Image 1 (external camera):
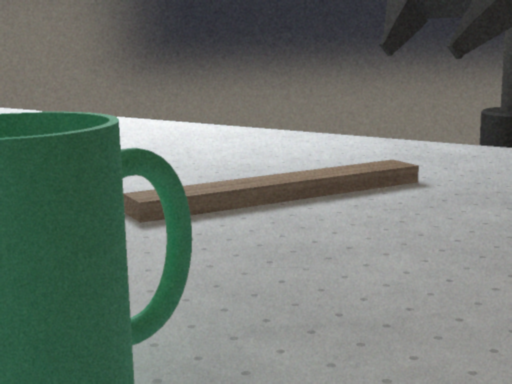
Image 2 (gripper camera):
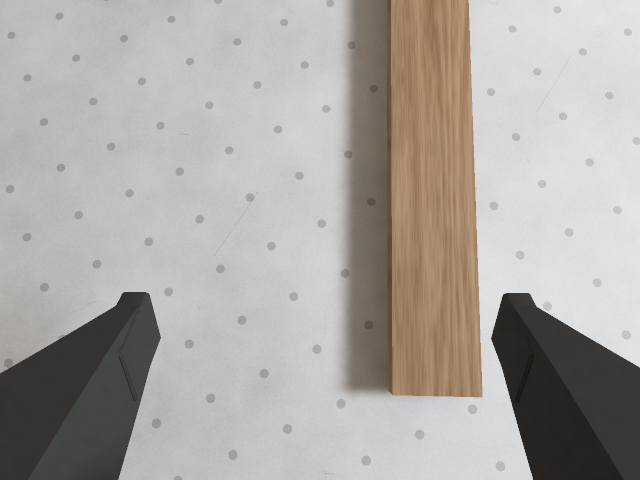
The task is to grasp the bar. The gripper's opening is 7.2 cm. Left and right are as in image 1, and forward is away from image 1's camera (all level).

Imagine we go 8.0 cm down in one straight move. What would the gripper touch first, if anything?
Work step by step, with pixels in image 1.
Path of the gripper's tip: [417, 51] to [414, 154]
Height above the table: 11.0 cm to 3.0 cm
Nothing is in the way.
Answer: Nothing
